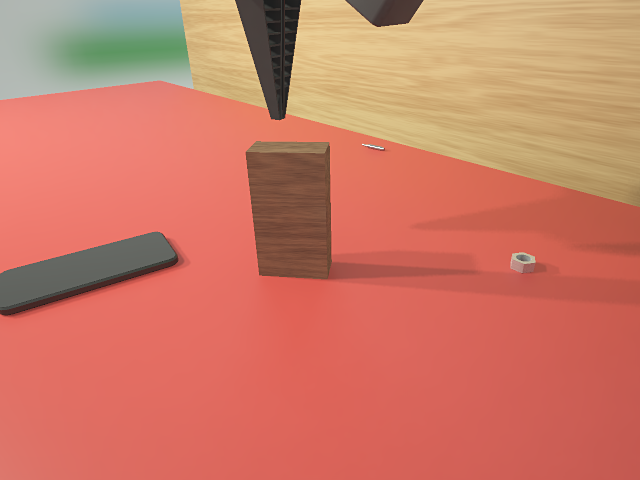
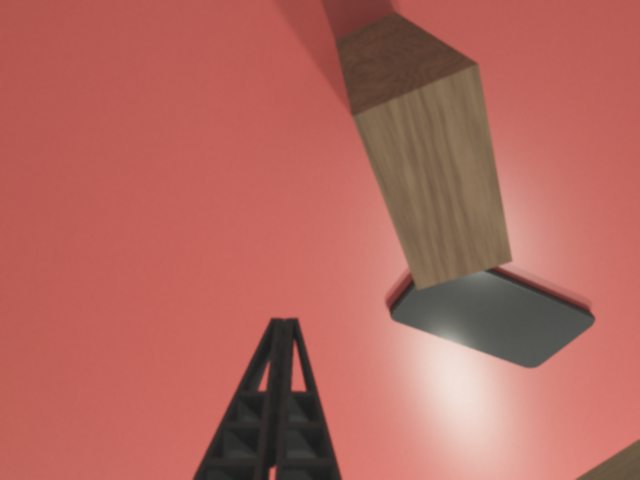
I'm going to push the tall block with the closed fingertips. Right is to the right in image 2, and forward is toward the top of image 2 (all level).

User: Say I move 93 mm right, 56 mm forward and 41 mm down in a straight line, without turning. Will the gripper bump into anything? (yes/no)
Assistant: yes
